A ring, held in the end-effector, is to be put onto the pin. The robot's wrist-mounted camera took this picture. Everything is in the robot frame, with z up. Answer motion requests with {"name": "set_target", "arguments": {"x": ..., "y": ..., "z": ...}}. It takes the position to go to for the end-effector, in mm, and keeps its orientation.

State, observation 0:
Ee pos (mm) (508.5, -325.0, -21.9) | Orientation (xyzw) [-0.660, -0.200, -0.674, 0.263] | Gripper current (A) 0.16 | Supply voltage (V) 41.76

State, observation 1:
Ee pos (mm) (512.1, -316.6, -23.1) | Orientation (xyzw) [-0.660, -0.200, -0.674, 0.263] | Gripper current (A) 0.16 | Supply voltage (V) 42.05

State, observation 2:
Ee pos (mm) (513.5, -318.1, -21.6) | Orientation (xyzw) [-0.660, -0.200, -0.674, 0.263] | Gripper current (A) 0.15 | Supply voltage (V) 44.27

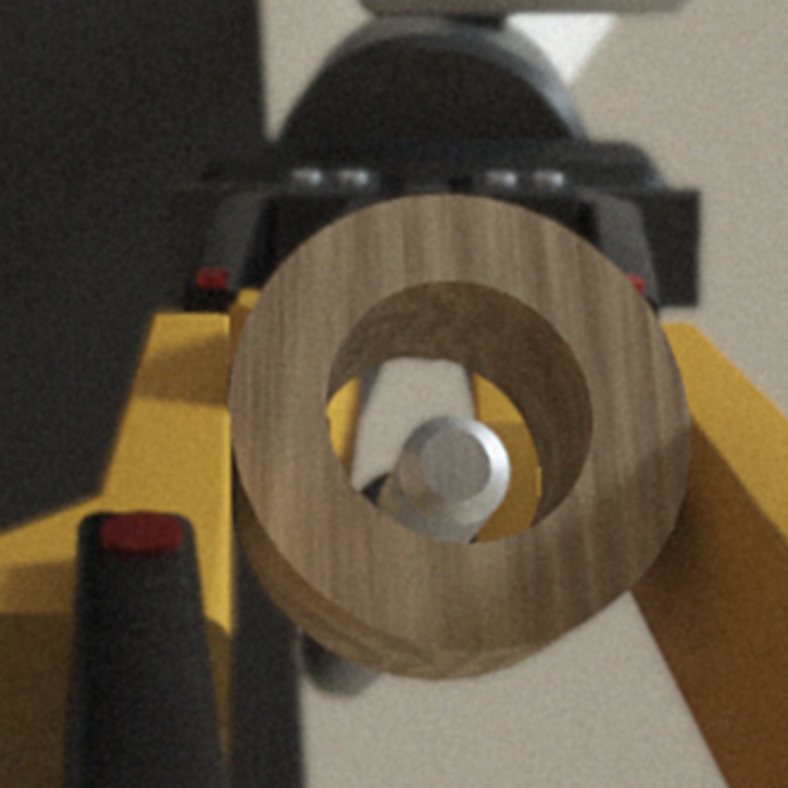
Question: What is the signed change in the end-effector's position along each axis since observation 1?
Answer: (1.4, -1.5, 1.5)
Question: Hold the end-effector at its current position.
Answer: {"name": "set_target", "arguments": {"x": 513.5, "y": -318.1, "z": -21.6}}
